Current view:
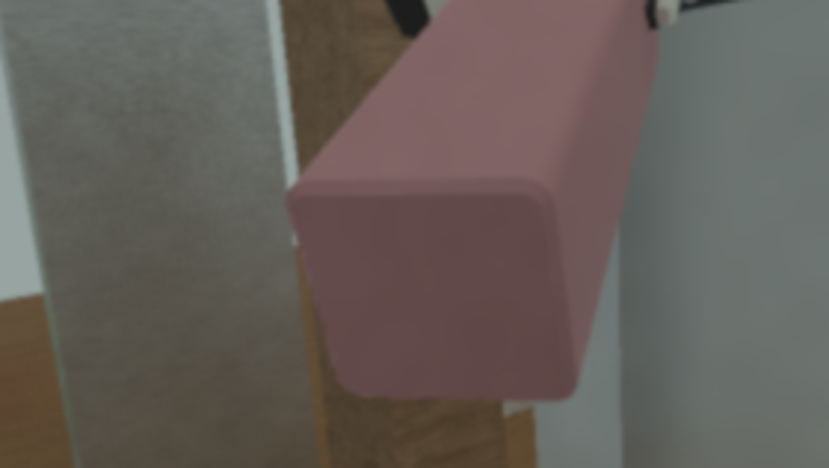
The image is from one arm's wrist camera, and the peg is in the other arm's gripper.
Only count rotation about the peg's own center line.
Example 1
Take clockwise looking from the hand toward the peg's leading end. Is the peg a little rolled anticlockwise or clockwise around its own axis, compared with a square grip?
Anticlockwise
